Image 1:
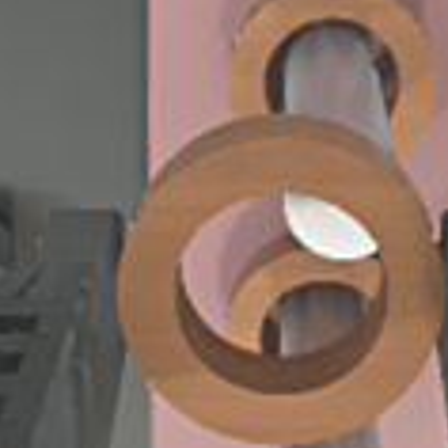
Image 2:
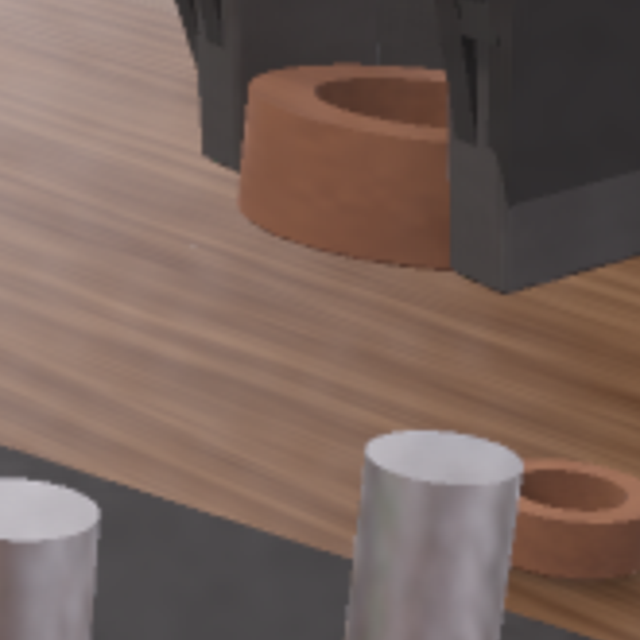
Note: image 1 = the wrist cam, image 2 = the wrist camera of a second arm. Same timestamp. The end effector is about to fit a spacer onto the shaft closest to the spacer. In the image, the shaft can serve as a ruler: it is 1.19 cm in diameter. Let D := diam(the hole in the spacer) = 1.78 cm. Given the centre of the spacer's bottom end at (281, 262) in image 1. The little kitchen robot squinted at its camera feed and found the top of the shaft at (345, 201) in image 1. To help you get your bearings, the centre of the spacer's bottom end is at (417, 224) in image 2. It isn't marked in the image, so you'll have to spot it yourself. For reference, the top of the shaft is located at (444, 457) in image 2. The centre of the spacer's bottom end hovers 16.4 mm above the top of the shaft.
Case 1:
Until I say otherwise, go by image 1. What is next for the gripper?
Shift the spacer 6.1 mm right. Then slide it straight on.
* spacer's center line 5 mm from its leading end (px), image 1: (281, 280)
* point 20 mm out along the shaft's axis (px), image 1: (353, 271)
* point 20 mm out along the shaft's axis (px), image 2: (476, 196)
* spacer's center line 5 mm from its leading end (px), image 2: (426, 157)
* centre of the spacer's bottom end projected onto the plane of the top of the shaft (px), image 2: (393, 431)
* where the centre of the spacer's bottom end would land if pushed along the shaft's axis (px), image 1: (282, 205)
